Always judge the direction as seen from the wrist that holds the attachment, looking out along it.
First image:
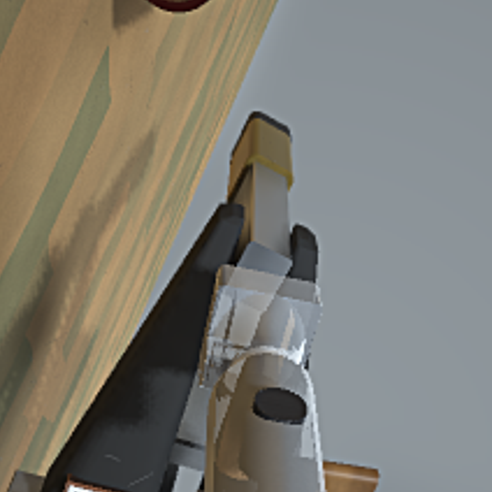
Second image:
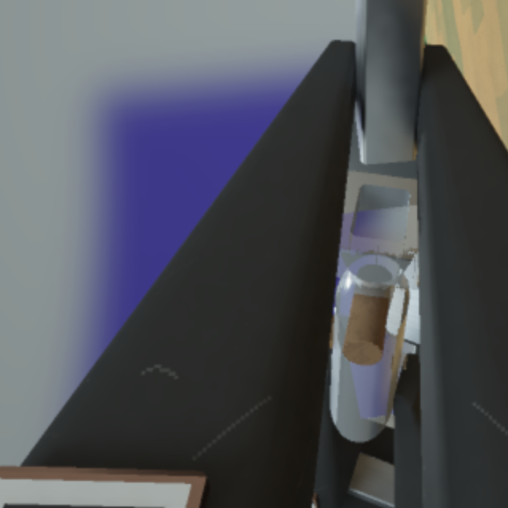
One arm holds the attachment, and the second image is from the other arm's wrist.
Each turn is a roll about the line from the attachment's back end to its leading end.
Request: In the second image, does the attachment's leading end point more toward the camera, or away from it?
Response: toward
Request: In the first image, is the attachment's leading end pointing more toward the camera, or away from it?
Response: away
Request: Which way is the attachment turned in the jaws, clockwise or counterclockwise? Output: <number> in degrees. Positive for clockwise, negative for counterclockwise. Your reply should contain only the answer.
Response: 12
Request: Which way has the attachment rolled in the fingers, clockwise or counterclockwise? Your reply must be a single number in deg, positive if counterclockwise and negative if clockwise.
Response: -12
